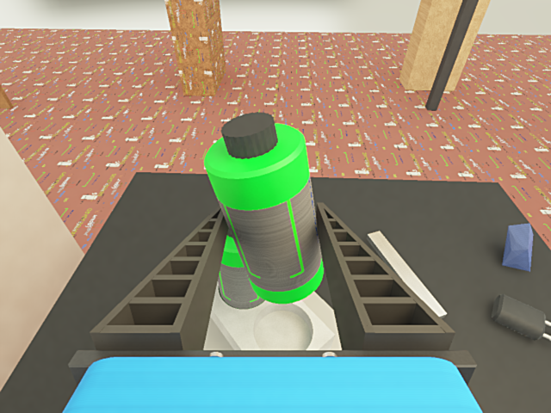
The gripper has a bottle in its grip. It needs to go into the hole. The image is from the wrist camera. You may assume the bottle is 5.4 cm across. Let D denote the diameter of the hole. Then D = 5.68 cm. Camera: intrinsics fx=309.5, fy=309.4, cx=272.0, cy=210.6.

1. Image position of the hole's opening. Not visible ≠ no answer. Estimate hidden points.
[283, 328]

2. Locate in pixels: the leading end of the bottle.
[286, 273]

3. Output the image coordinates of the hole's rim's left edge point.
[253, 326]

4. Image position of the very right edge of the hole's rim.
[313, 330]

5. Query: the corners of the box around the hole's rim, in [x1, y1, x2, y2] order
[253, 301, 313, 359]

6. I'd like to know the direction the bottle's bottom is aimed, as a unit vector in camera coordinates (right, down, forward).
[0.19, 0.75, 0.63]

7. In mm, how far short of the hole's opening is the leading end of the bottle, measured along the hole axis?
92.4 mm

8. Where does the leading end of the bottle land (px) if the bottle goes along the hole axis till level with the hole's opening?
[283, 331]

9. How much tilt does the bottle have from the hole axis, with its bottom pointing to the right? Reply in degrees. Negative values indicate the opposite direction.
11.4

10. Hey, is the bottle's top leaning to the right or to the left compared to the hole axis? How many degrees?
11.4° left

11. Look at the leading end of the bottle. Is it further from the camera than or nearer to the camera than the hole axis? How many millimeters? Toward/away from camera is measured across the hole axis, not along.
2.5 mm nearer

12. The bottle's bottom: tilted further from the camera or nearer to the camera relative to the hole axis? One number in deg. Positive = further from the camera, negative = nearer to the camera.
-2.6

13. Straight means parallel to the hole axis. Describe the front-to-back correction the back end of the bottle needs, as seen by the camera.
Leaning toward the camera
